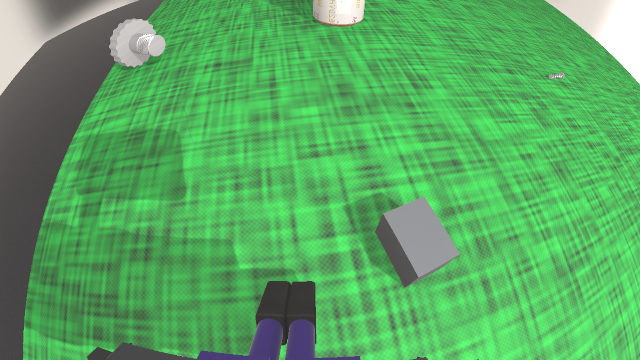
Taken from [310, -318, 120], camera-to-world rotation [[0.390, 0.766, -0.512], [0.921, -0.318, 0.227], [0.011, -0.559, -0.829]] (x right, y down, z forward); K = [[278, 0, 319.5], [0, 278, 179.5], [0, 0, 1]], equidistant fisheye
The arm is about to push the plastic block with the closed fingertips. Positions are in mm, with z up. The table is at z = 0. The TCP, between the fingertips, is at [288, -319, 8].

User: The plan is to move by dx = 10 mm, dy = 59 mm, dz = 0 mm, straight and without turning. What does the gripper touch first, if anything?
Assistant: The plastic block

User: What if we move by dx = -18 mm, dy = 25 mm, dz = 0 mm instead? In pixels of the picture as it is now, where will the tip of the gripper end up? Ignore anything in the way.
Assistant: [331, 235]

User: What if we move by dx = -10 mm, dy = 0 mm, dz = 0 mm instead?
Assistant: [283, 273]
